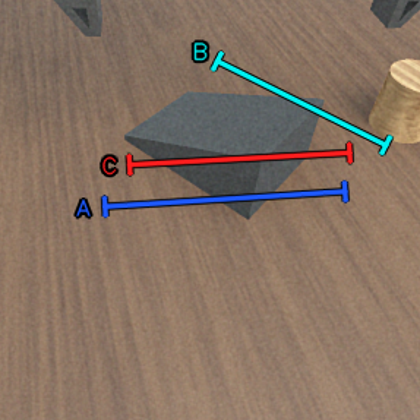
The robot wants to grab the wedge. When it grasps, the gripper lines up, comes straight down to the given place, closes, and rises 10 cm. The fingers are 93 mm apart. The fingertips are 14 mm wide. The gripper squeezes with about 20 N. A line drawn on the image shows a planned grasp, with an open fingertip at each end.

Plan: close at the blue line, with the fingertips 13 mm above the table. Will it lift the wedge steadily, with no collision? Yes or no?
No
